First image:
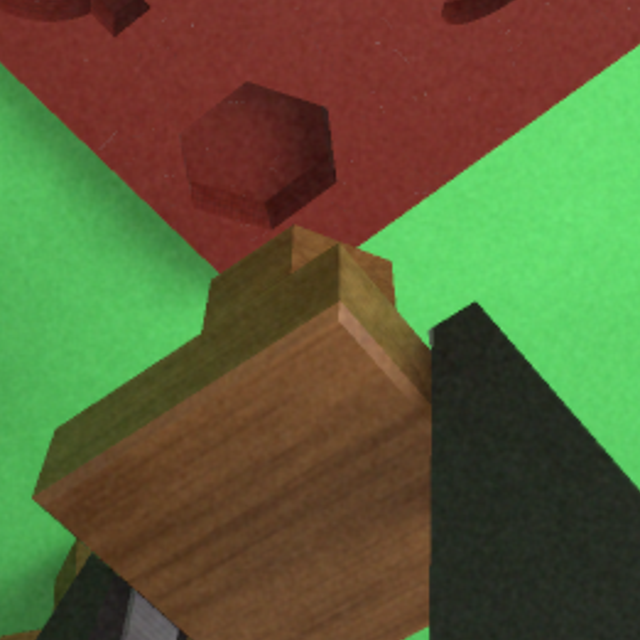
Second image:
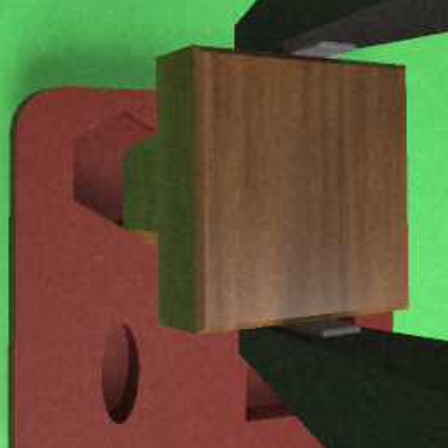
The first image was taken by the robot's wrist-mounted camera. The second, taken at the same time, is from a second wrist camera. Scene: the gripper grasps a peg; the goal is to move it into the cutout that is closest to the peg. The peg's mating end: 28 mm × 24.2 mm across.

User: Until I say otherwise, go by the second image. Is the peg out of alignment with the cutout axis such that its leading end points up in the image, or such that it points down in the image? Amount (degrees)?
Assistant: Down, 7°

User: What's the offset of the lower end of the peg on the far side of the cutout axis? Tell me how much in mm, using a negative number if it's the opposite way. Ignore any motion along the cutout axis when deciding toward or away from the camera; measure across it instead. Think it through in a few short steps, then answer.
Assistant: The second image: leading end at (180, 190), cutout at (124, 169)
The first image: leading end at (307, 315), cutout at (259, 158)
Let g be the gap along the axis, d the offset away from the second image's camera, and s the offset downward in the second image
s ≈ 1.3 mm
In the second image it looks 11.3 mm out along the axis: 0.27 g + 0.96 d - 0.01 s = 11.3
In the first image it looks 22.0 mm out along the axis: 0.48 g - 0.85 d - 0.2 s = 22.0
Solving: g = 44.9 mm, d = -0.8 mm
So: -0.8

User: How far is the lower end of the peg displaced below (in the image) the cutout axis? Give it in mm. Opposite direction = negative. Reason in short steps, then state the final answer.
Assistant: Leading end at (180, 190), cutout at (124, 169)
Gap along the axis ≈ 44.5 mm
Pushed straight in, it lands at (119, 174)
Its miss has a component of 5.3 px down in the image
Scale that way ≈ 4.09 px/mm
Offset = 5.3 / 4.09 = 1.3 mm
So: 1.3

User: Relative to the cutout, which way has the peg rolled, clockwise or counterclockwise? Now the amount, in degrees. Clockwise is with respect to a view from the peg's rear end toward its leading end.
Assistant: 0°

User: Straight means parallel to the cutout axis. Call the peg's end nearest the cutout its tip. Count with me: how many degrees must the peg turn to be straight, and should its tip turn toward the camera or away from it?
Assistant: 7 degrees, away from the camera.

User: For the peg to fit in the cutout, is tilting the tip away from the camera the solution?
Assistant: Yes

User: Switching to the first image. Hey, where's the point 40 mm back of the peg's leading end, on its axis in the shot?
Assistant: (301, 524)

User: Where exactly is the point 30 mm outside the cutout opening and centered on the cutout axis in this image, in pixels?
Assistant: (282, 255)

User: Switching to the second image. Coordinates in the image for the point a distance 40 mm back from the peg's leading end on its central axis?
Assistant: (307, 188)

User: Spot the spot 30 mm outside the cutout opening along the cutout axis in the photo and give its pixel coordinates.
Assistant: (162, 178)

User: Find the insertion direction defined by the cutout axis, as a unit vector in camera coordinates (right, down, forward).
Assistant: [-0.37, -0.09, 0.92]

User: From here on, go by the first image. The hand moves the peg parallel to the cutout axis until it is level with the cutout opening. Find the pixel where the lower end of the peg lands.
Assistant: (268, 159)
